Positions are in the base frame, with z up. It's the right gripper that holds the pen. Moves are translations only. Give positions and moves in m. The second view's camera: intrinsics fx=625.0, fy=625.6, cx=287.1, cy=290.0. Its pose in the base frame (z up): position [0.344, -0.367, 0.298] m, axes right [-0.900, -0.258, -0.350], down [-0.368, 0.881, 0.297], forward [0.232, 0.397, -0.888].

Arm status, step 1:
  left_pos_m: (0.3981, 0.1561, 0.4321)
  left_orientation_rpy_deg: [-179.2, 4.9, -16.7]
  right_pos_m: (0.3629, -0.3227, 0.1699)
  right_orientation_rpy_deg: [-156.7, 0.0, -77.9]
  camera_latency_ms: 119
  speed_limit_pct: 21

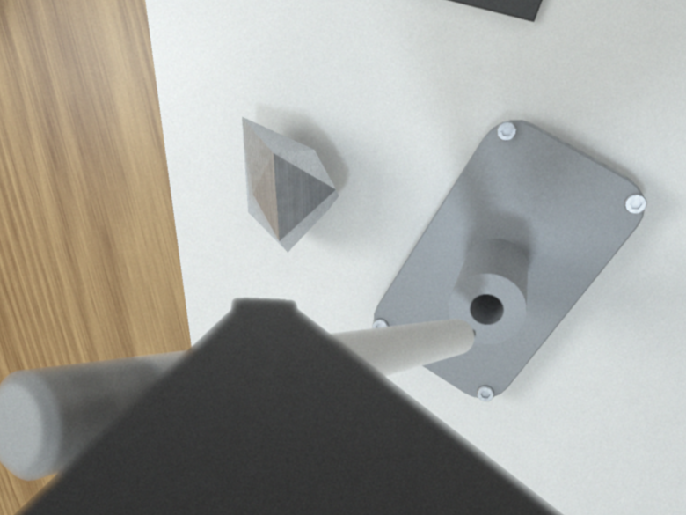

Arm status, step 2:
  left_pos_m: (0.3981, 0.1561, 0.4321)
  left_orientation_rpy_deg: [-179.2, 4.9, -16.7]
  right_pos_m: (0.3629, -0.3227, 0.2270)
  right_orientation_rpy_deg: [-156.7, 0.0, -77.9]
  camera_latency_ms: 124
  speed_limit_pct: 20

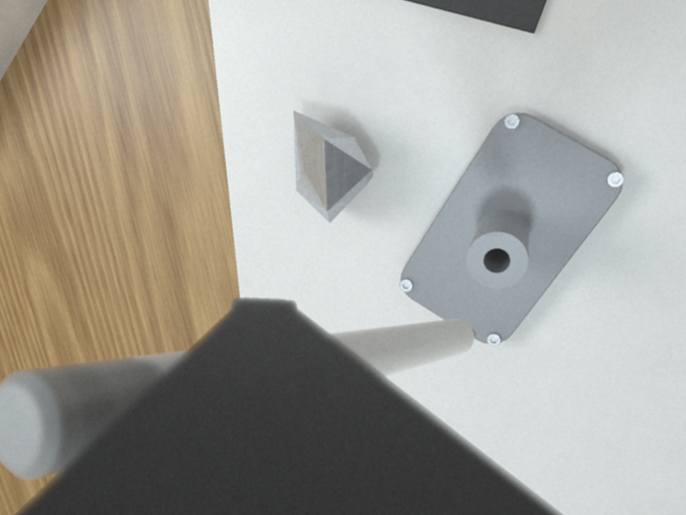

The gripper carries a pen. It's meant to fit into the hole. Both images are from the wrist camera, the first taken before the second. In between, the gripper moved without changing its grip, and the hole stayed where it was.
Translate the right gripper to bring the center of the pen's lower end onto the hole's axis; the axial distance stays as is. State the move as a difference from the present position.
(-0.0010, -0.0038, 0.0000)

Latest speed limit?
20%
